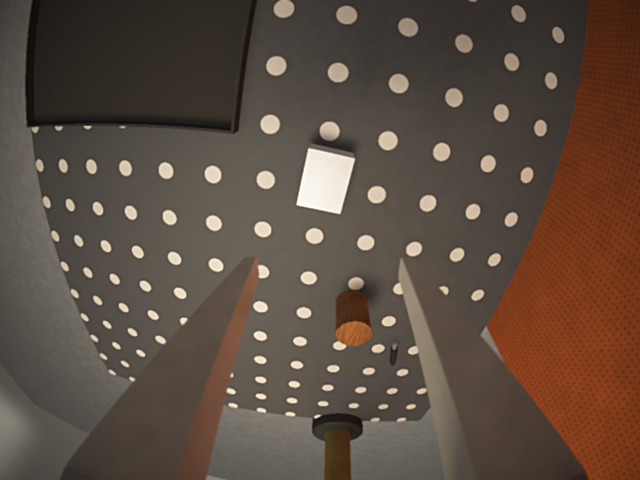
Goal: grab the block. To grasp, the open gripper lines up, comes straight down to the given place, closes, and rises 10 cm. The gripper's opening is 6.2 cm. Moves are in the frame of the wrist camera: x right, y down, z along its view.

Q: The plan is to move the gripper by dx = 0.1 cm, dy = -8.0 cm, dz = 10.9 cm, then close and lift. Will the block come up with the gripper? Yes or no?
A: Yes

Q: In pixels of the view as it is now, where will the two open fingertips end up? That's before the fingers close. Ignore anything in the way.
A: [288, 155] and [363, 155]

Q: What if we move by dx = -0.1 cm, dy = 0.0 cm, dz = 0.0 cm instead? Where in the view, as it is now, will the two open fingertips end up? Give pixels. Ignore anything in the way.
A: [255, 265] and [396, 266]

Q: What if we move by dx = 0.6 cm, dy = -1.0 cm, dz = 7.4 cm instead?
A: [288, 242] and [379, 242]

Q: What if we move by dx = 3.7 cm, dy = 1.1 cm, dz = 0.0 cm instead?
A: [343, 290] and [473, 287]

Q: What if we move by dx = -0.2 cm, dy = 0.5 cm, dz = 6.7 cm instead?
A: [276, 263] and [370, 264]

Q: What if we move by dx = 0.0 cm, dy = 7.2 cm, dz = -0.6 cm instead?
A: [262, 416] and [393, 417]

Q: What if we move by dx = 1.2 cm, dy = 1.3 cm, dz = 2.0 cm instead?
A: [290, 287] and [411, 287]

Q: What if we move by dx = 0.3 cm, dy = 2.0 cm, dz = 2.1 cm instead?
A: [272, 300] and [393, 301]

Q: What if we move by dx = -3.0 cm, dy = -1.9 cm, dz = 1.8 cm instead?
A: [208, 224] and [329, 224]
